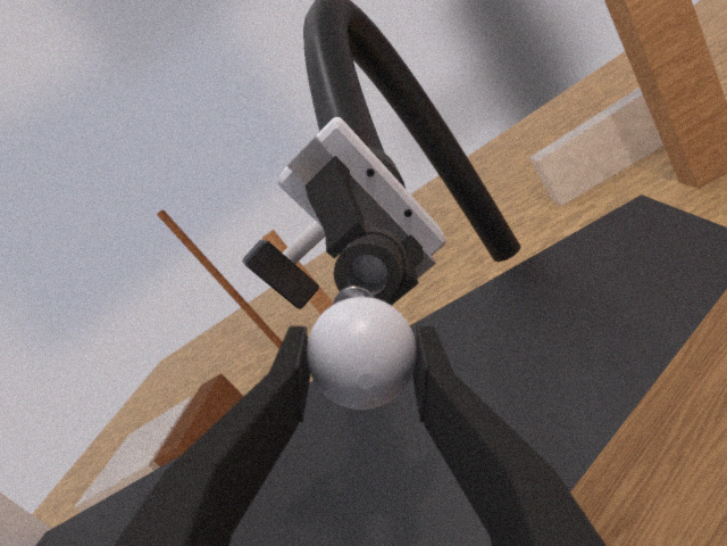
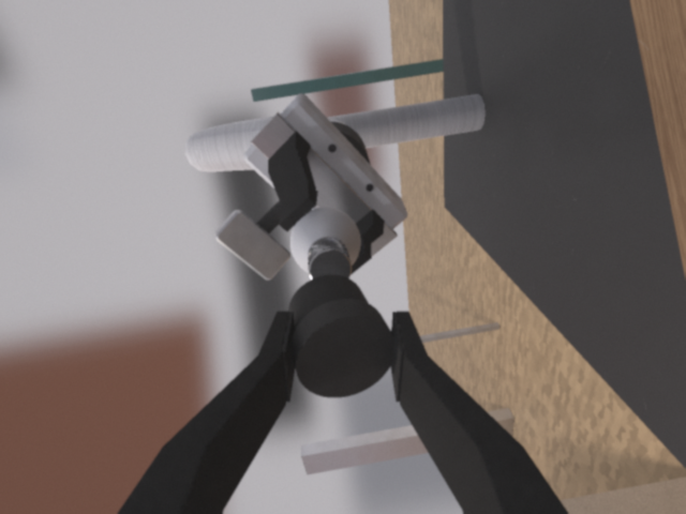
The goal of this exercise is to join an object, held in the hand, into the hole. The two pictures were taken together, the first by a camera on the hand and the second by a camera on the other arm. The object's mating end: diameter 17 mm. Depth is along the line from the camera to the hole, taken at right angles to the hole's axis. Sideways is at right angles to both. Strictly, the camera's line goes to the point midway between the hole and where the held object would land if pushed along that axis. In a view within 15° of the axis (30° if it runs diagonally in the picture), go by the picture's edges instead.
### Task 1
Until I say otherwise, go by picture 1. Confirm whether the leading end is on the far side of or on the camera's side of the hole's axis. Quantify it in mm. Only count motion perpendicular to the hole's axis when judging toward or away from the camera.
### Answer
9.4 mm to the far side
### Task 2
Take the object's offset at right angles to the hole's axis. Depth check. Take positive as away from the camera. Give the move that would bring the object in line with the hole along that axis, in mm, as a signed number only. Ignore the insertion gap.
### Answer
-9.4
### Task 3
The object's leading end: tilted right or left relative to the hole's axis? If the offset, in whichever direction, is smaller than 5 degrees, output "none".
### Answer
left
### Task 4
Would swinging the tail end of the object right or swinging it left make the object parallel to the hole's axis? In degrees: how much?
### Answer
12 degrees left
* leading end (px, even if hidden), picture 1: (354,305)
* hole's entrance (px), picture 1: (366,275)
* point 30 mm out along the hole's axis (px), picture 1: (354,300)
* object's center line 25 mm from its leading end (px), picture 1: (358,334)
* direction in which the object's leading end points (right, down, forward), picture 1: [-0.08, -0.30, 0.95]
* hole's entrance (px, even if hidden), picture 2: (326,308)
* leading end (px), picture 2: (330,270)
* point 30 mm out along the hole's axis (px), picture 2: (310,268)
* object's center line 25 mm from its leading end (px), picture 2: (326,250)
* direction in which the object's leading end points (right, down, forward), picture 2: [0.09, 0.32, -0.94]
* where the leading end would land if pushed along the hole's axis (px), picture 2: (338,286)
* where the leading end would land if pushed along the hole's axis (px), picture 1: (358,295)
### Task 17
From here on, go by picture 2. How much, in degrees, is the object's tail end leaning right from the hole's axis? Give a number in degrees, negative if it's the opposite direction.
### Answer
6
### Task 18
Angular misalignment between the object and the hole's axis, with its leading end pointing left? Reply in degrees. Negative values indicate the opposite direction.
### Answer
6
